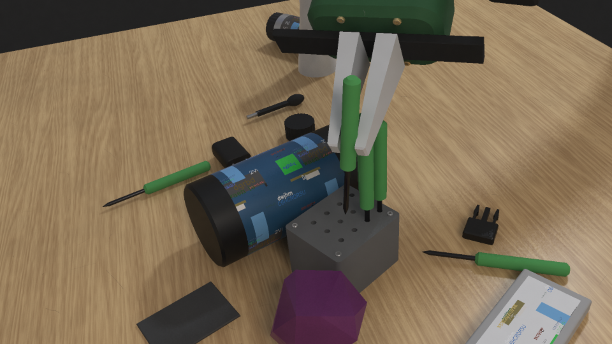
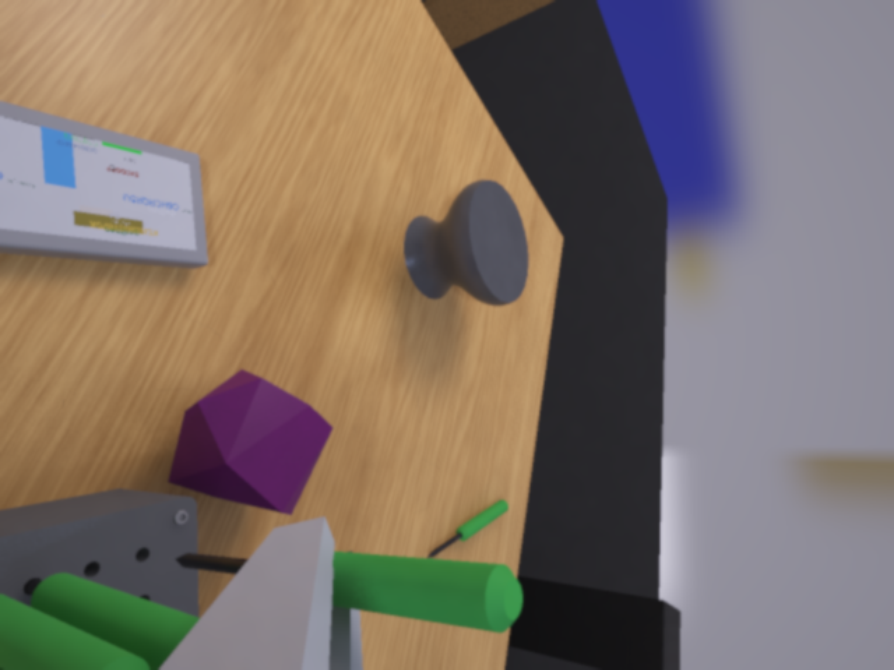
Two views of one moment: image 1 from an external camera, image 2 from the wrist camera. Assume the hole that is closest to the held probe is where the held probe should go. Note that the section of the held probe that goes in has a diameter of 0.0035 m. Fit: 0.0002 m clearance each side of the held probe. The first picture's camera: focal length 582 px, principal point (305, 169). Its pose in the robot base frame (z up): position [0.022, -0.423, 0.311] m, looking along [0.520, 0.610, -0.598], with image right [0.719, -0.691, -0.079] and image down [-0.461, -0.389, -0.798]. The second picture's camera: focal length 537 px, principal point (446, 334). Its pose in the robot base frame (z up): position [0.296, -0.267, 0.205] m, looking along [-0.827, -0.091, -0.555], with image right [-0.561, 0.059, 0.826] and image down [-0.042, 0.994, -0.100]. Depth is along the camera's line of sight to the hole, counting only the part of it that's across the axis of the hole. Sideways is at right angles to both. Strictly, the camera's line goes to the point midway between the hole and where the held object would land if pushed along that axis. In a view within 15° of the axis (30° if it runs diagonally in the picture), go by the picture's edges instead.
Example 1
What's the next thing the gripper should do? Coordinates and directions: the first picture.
Tilt the held probe's tail end 4 degrees to the left, pivoting on its tip. Move the held probe 0.37 cm to the left. Then slide it straight in.
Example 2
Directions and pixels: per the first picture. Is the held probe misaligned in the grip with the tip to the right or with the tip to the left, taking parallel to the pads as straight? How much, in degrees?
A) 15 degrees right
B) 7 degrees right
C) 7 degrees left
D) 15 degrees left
C
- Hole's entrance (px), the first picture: (341, 240)
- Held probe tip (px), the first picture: (345, 214)
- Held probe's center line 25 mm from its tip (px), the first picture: (346, 184)
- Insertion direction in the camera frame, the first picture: [0.08, 0.80, 0.60]
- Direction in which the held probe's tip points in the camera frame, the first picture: [0.01, 0.78, 0.63]
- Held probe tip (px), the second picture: (176, 559)
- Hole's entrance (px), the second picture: (142, 554)
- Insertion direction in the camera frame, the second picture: [-0.83, 0.10, 0.55]
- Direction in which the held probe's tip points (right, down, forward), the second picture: [-0.80, 0.18, 0.57]
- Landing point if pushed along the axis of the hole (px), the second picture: (132, 548)
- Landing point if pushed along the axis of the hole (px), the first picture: (346, 239)
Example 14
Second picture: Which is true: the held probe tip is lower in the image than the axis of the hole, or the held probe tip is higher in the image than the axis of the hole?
Higher
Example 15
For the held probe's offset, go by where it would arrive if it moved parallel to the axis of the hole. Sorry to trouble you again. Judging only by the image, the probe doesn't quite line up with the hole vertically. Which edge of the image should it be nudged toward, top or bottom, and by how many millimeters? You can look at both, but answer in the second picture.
Bottom, 0.9 mm
